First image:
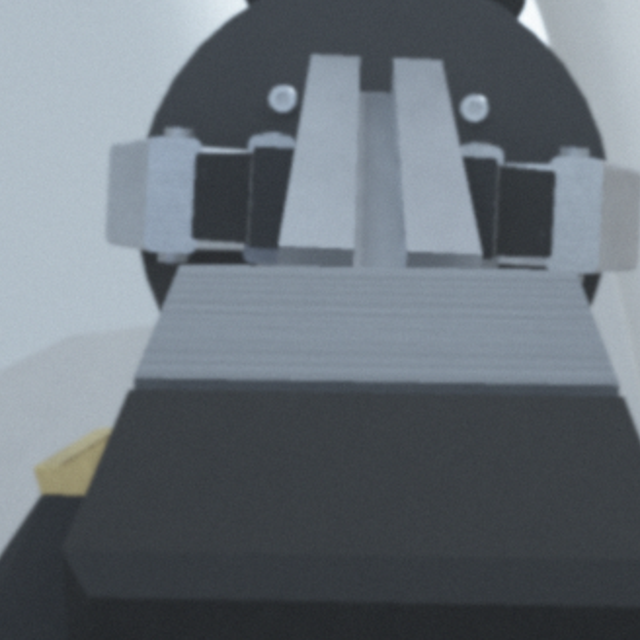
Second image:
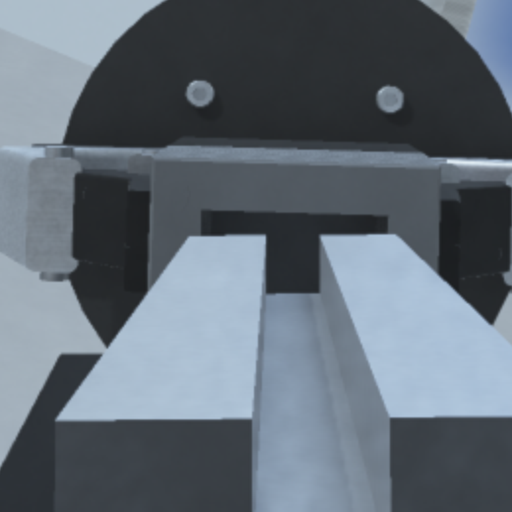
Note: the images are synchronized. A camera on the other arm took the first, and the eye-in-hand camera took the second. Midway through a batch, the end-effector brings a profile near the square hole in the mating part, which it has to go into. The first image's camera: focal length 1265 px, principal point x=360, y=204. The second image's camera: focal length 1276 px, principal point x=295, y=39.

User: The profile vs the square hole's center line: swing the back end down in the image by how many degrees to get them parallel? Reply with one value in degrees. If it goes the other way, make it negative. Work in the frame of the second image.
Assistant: +2
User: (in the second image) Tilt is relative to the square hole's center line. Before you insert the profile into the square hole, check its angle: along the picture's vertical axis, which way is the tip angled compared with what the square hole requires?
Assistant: Down
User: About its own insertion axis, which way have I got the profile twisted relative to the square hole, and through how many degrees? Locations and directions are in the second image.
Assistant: Counterclockwise, through 2 degrees.
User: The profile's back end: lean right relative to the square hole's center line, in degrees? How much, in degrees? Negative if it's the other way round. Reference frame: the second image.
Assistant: +1
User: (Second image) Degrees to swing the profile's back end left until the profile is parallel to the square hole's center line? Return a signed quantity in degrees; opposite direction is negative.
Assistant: +1
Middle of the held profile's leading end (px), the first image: x=375, y=340
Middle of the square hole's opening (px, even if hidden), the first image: x=375, y=440
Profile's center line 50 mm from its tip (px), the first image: x=374, y=174
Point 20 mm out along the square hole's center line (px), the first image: x=376, y=342
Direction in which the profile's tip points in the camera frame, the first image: [-0.01, 0.36, -0.93]
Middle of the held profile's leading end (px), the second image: x=293, y=339
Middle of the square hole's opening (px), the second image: x=292, y=306
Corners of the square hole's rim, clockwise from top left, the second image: x=201, y=209, x=388, y=215, x=383, y=403, x=195, y=398
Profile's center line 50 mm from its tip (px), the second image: x=306, y=490
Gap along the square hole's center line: 19.5 mm
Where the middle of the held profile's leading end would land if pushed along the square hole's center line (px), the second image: x=293, y=302
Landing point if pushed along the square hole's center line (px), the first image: x=374, y=436
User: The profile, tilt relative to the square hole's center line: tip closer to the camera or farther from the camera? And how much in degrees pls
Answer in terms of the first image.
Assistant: Farther, 2 deg
